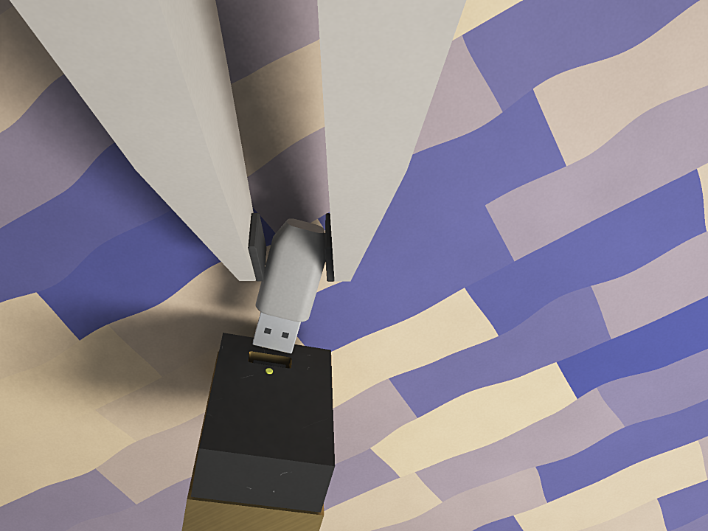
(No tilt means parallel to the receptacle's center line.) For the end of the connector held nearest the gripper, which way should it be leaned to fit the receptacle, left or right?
left
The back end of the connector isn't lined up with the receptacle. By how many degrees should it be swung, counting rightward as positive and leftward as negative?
-2.8°
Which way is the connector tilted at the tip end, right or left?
Left
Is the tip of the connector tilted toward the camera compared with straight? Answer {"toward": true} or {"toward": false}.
{"toward": true}
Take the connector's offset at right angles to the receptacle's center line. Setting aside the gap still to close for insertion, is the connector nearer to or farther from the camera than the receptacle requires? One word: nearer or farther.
farther
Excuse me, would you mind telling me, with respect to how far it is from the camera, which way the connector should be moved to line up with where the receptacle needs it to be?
Nearer the camera
